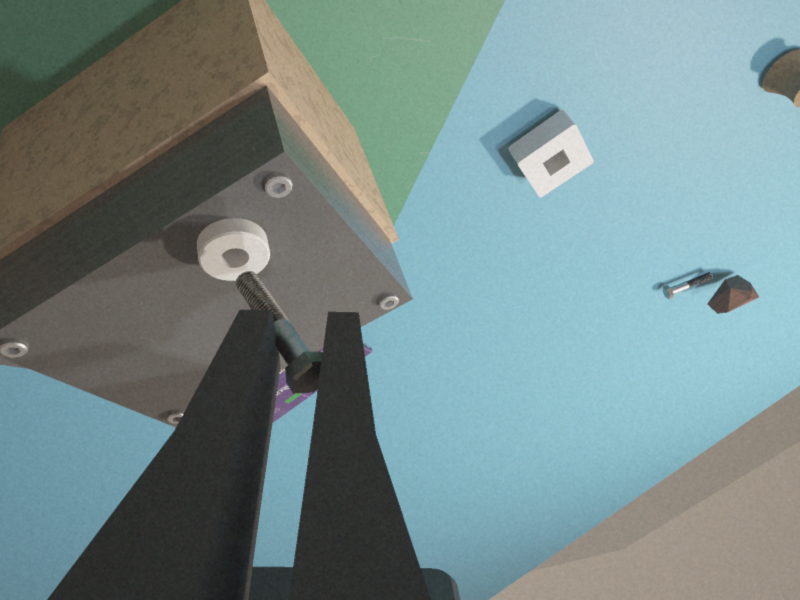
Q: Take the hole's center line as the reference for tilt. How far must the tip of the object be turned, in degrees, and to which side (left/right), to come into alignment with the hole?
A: 17 degrees, right
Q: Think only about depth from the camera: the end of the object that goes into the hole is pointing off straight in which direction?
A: Away from the camera
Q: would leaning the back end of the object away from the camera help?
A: yes
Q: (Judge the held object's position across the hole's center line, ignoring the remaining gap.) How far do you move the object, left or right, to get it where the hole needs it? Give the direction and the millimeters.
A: 2 mm left
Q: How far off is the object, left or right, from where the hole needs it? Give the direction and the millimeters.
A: 2 mm right
